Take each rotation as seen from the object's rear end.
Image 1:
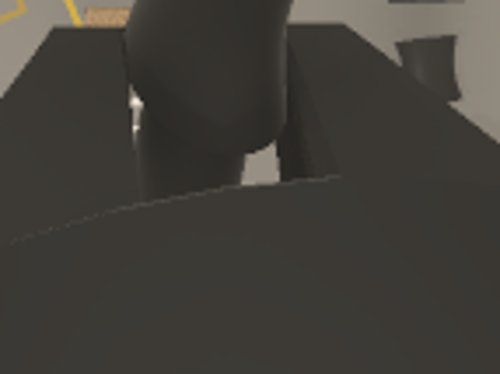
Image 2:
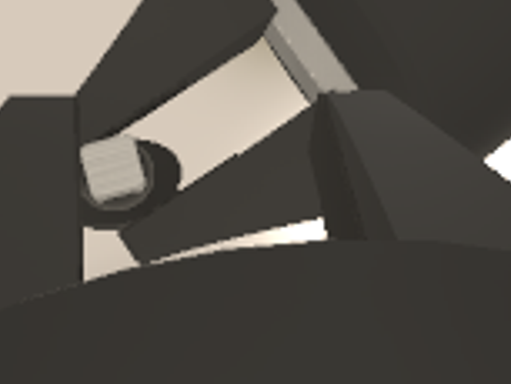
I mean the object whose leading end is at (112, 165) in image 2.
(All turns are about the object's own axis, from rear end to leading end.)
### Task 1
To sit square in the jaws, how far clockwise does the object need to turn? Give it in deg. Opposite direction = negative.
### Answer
18
